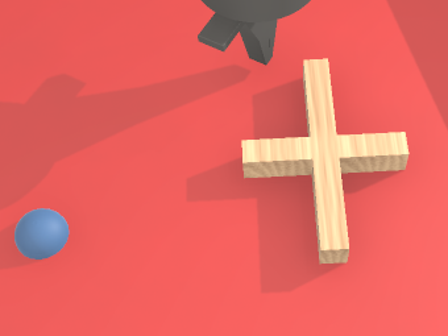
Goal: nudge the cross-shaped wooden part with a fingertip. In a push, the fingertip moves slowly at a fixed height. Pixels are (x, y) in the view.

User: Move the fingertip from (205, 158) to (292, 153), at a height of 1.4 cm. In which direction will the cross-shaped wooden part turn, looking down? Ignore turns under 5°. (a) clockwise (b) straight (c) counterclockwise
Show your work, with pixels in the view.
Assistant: In the view, it goes mostly right.
The center of mass is at (324, 155).
The push's line passes through the center of mass.
Pushing right, through the center of mass, slides it with almost no turn.
Answer: b
